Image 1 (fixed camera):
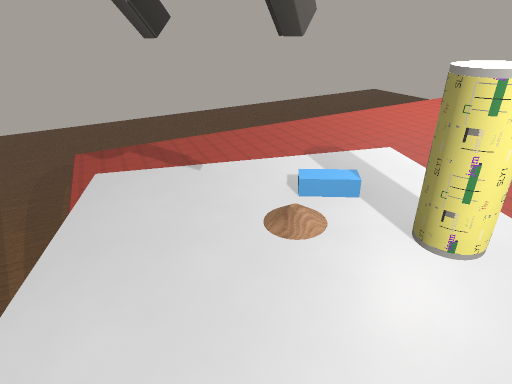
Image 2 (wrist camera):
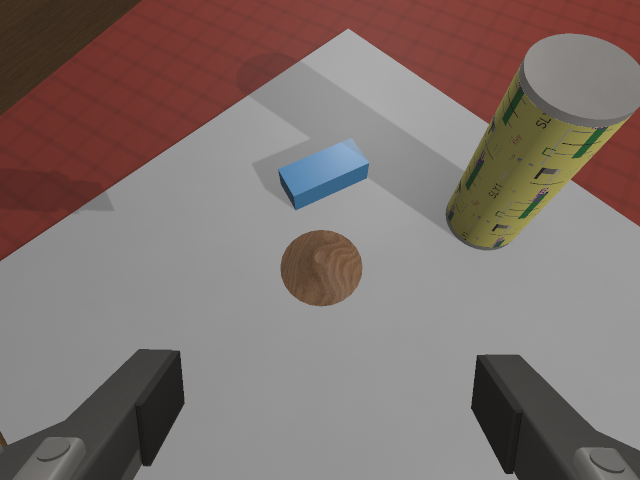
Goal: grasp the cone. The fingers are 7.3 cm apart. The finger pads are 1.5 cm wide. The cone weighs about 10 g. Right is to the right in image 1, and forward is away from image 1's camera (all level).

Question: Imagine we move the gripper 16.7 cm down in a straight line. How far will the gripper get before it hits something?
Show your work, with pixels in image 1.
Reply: Path of the gripper's tip: (217, 25) to (237, 293)
Height above the table: 16.0 cm to -0.7 cm
After 15.6 cm, a finger hits the table at (281, 315).
Answer: About 15.6 cm
